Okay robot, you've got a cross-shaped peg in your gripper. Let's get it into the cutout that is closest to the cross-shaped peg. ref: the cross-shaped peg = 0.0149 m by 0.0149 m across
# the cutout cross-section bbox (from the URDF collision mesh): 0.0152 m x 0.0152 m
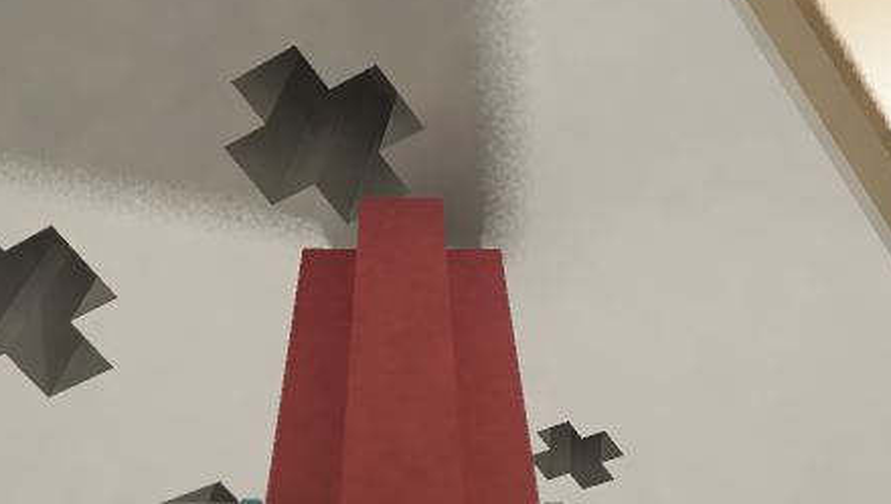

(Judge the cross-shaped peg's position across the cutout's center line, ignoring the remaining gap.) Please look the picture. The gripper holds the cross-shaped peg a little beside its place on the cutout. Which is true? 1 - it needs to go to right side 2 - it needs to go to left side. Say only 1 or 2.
2

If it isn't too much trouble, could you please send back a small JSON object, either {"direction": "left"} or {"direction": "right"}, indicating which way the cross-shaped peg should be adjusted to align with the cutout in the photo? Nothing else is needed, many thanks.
{"direction": "left"}

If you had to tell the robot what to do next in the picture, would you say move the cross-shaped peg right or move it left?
I'd say move it left.

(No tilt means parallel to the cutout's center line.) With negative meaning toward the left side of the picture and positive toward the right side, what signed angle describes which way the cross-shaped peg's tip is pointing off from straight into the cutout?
-7°

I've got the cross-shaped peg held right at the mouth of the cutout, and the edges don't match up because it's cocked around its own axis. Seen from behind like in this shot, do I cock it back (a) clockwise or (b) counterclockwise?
b

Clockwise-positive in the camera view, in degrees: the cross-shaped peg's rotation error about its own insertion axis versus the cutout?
35°

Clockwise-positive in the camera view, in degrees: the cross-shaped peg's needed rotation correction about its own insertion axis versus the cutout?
-35°

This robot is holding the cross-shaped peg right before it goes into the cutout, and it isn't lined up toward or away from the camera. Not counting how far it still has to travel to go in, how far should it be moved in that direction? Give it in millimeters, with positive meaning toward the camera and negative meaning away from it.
+7 mm

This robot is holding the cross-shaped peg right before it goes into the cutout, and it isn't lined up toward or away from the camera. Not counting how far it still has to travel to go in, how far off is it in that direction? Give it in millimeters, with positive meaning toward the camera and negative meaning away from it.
-7 mm

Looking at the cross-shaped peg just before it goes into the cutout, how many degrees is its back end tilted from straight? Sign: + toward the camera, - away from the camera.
+9°

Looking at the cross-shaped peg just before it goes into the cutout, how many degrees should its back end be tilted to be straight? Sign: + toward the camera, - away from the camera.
-9°

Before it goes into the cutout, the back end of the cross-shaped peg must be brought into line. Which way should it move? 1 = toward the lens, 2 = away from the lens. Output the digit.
2
